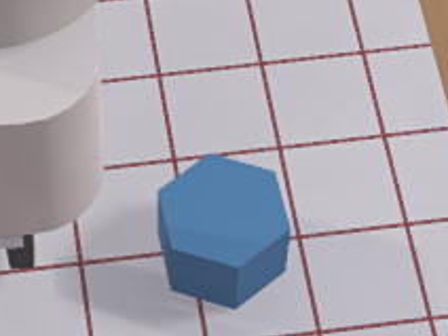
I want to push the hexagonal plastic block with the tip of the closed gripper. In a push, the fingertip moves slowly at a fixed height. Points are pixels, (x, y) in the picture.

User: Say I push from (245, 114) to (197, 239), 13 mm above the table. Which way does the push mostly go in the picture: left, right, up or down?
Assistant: down

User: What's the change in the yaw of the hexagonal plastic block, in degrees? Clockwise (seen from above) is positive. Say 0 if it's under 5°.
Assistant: -37
